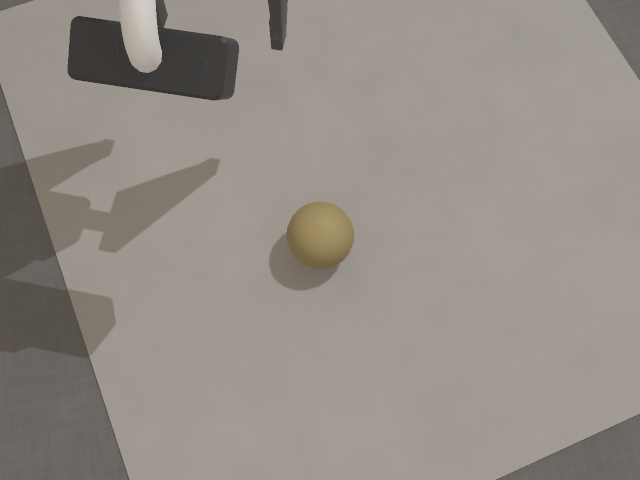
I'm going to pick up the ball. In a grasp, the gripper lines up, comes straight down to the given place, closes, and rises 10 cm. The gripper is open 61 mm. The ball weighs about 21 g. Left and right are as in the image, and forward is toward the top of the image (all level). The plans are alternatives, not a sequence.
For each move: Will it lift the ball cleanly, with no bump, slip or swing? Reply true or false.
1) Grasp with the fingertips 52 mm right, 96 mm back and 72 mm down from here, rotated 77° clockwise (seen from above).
true
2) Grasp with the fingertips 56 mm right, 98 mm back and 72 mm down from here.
true
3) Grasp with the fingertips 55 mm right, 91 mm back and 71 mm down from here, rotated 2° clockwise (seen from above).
true
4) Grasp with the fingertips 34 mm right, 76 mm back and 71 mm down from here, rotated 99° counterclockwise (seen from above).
false
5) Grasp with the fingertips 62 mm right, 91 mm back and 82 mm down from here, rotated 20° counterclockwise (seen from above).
true
